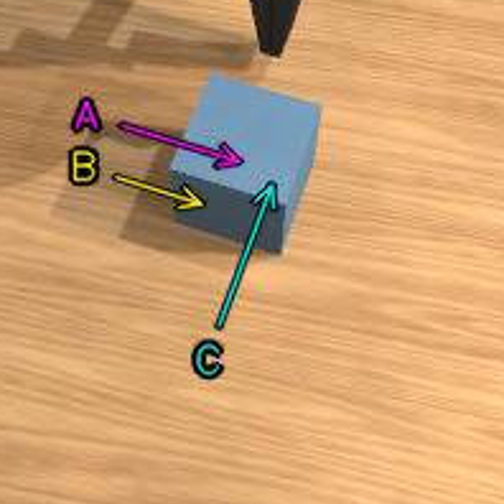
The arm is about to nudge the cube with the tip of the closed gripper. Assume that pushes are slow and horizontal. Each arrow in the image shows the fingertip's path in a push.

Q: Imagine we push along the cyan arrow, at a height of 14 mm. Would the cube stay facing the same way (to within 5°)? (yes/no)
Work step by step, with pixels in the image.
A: The push goes from [218, 326] to [271, 186].
In the image, it goes mostly up.
The center of mass is at [246, 165]. Projected to the push's height, it's at [246, 174].
The push's line passes right of the center of mass.
Pushing up, right of the center of mass, turns it counterclockwise.
Answer: no
